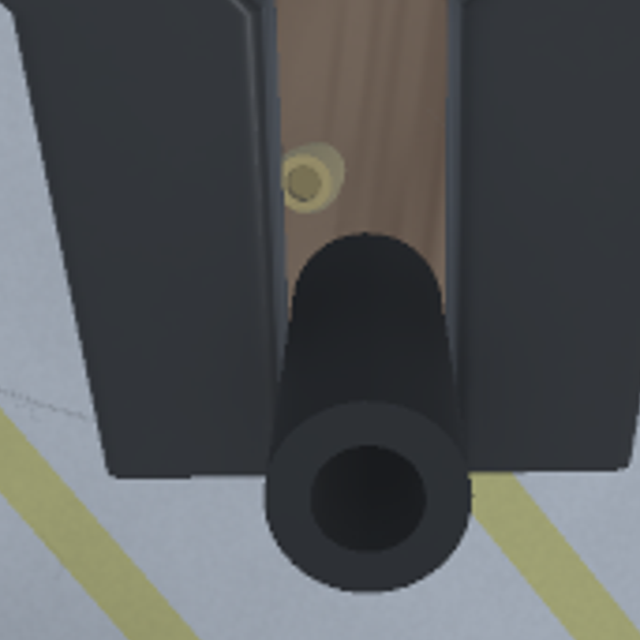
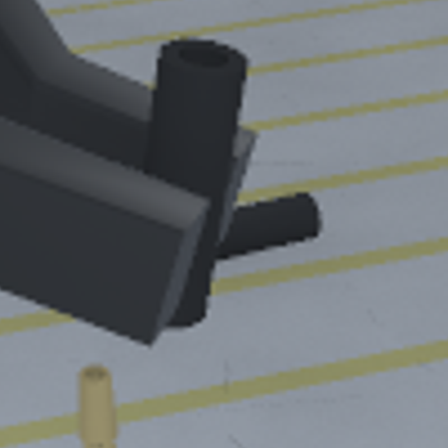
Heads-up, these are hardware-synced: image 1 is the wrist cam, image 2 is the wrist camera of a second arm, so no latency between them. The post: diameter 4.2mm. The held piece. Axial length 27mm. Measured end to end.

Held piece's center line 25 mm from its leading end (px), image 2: [200, 78]
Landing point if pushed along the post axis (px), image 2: [167, 365]
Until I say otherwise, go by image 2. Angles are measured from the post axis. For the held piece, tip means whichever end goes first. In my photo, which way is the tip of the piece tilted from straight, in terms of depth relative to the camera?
Away from the camera
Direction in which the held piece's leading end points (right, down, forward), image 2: [-0.08, 0.91, 0.40]
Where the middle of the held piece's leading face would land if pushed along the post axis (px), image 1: [366, 292]
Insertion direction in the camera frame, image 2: [0.08, 0.94, 0.33]
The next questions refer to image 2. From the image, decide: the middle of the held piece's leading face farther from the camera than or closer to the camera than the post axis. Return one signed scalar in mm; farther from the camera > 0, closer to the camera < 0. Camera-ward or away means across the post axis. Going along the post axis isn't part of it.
+1.0
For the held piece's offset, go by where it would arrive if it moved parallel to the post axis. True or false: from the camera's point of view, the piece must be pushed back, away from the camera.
False
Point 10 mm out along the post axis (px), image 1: [296, 189]
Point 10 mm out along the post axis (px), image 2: [89, 284]
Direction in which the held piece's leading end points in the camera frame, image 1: [-0.01, -0.36, 0.93]
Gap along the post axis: 6.6 mm
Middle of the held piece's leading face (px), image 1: [367, 304]
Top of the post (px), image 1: [303, 183]
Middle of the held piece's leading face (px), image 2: [164, 307]
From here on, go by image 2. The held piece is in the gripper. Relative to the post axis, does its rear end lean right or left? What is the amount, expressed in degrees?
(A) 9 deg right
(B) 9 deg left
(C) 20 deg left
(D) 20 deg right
A
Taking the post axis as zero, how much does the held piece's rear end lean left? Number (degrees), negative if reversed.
-9
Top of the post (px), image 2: [94, 373]
